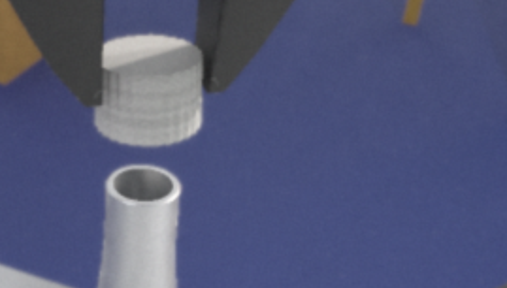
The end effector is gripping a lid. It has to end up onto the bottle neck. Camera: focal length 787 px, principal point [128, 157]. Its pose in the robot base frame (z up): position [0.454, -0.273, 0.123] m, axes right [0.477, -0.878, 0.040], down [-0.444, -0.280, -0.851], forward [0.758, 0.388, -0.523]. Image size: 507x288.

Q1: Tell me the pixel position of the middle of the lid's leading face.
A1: [147, 121]
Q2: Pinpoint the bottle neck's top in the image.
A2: [143, 184]
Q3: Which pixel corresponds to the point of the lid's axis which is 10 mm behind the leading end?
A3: [147, 74]
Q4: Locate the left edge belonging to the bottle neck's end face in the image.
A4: [106, 182]
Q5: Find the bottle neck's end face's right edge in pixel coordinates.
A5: [180, 186]
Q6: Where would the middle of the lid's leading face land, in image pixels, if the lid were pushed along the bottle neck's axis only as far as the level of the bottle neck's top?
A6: [143, 185]
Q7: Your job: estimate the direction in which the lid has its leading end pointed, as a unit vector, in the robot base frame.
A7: [-0.01, -0.06, -1.00]
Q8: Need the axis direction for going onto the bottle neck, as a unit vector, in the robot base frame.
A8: [0.00, 0.00, -1.00]
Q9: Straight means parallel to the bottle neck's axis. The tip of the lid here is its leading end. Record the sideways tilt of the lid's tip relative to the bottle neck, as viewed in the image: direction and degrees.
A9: Right, 3°
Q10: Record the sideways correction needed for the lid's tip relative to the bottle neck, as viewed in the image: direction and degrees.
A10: Left, 3°
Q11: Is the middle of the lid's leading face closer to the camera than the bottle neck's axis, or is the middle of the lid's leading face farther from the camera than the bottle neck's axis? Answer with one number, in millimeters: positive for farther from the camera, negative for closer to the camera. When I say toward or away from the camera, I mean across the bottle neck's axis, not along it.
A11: 0
